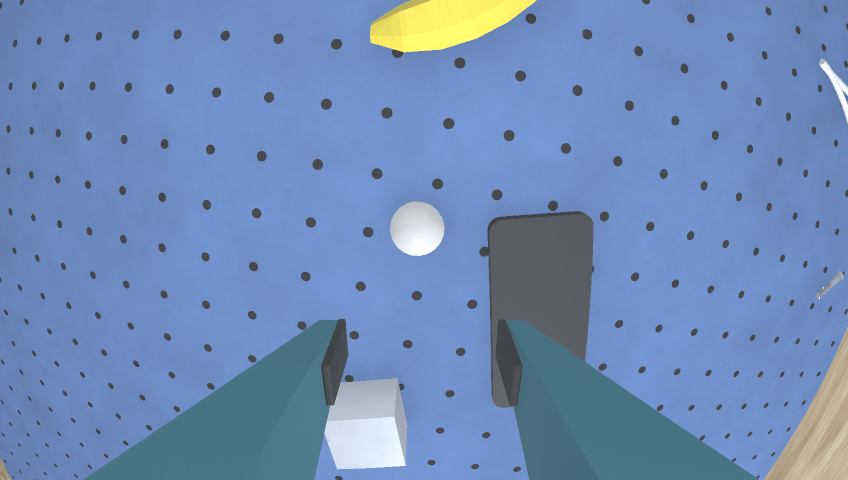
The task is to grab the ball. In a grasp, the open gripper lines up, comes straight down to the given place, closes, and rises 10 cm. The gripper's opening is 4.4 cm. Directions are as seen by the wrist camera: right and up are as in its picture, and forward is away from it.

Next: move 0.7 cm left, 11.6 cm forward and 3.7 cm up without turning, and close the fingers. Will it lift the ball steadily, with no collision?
No.

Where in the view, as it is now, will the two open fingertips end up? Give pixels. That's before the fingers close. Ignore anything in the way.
[371, 224] and [450, 225]

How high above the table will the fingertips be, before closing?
2.8 cm

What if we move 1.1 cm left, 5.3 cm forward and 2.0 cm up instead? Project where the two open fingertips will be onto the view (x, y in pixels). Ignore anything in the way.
[343, 261] and [449, 261]

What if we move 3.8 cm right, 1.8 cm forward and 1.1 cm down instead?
[469, 357] and [591, 351]

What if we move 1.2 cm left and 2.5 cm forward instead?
[326, 321] and [451, 322]

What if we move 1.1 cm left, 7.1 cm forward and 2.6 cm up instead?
[351, 245] and [447, 245]
